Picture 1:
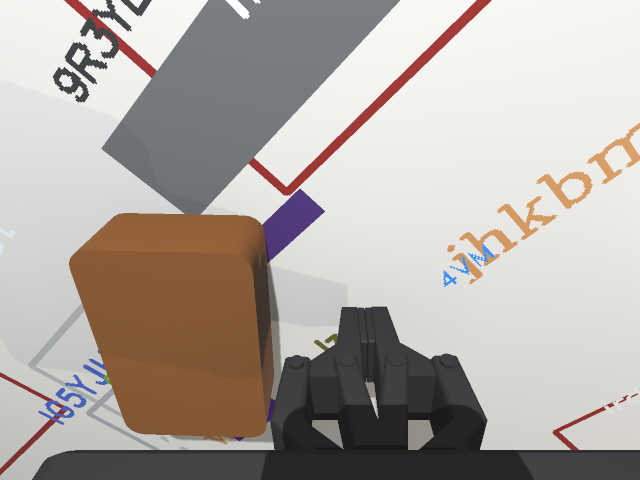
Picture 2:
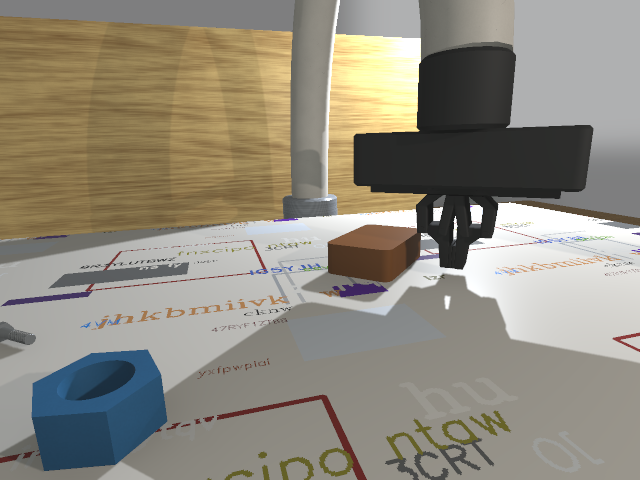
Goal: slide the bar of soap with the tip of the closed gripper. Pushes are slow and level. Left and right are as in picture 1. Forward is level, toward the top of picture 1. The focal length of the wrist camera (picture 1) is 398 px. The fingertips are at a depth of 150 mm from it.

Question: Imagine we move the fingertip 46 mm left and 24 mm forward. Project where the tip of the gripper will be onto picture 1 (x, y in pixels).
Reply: [235, 273]

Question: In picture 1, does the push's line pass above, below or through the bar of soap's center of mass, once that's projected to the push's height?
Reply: Above it

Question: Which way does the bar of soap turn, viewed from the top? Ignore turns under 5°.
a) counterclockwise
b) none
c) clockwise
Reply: a
